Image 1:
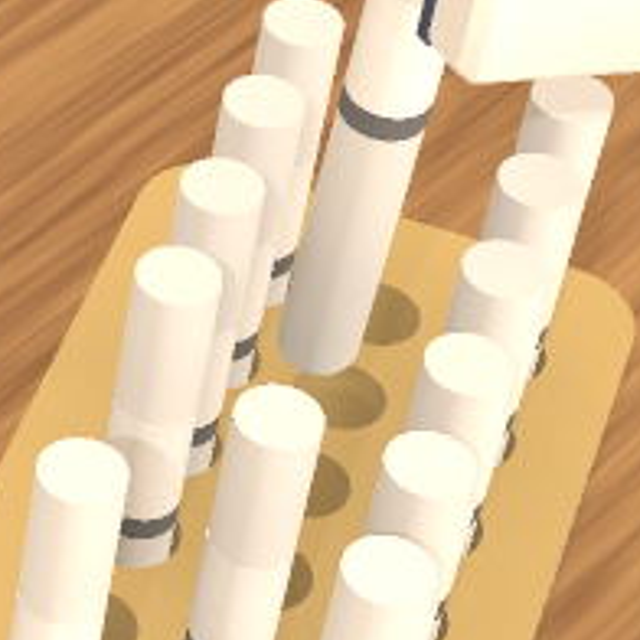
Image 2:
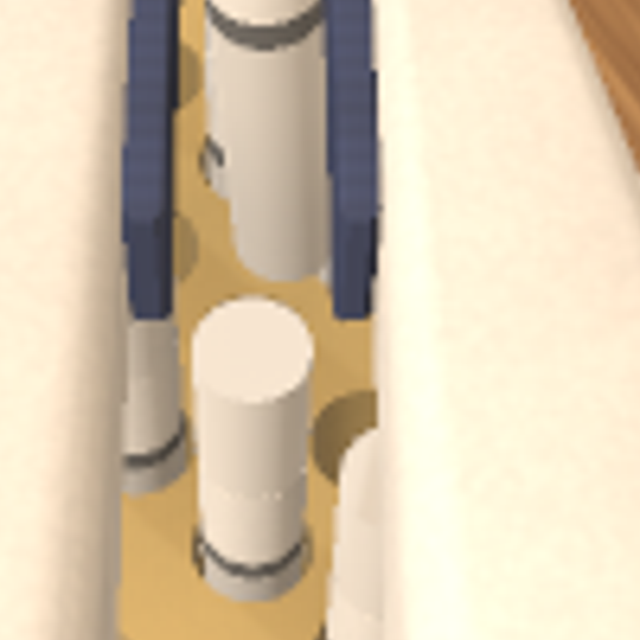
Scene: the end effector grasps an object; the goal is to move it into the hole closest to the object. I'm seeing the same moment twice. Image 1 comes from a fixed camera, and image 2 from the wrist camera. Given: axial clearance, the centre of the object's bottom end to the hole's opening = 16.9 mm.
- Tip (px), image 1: x=315, y=348
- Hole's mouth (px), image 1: x=302, y=482
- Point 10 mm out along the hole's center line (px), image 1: x=318, y=414
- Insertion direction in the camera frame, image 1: [-0.02, 0.68, 0.73]
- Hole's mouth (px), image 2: x=252, y=343
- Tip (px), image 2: x=285, y=243
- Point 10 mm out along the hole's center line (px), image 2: x=252, y=287
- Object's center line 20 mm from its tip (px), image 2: x=274, y=103
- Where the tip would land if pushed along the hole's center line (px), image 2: x=283, y=342
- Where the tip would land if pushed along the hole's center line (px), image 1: x=288, y=465
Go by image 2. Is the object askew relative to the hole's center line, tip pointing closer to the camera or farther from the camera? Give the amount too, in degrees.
0°
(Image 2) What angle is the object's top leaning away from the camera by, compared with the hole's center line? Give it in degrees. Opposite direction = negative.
0
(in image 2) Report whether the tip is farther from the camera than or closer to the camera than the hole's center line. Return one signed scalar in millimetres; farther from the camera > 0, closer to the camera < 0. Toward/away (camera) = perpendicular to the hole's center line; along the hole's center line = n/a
0
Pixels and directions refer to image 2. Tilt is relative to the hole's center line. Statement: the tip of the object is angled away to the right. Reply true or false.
true
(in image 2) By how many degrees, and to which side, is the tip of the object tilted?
3° to the right
